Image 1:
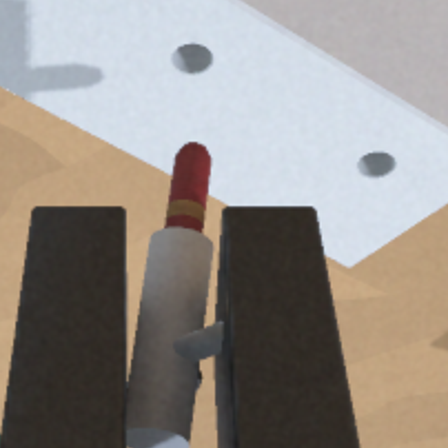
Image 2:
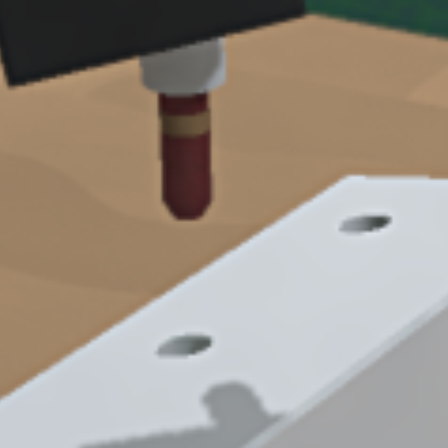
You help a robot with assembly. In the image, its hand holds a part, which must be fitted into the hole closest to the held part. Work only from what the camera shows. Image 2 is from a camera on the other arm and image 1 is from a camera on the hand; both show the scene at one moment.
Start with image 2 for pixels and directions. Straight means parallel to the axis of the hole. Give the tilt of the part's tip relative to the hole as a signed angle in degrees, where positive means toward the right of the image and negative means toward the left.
-8°

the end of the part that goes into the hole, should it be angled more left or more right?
right

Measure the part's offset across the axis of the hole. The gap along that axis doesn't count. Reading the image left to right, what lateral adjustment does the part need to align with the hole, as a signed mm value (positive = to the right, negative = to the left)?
-2.2 mm

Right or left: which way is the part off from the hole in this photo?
It's off to the right.

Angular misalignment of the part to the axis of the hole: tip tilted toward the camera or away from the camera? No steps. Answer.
Away

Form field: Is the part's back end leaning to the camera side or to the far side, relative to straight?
The back end leans 8° to the camera side.
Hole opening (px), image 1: [191, 59]
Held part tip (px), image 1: [194, 149]
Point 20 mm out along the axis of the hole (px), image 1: [197, 210]
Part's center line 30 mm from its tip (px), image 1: [156, 429]
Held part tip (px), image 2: [188, 213]
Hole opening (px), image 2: [183, 345]
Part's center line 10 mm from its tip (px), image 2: [183, 91]
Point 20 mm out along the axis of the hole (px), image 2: [135, 98]
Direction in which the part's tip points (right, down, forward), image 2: [0.08, 0.91, 0.42]
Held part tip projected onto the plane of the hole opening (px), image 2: [212, 340]
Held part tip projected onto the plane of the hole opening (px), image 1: [191, 74]

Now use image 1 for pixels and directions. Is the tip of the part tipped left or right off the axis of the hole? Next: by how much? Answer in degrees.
Right, 8 degrees

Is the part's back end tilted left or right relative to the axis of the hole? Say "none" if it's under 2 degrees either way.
Left

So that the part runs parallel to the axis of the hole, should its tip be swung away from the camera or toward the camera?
Away

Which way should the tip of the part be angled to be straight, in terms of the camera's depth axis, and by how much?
Away from the camera, 7°
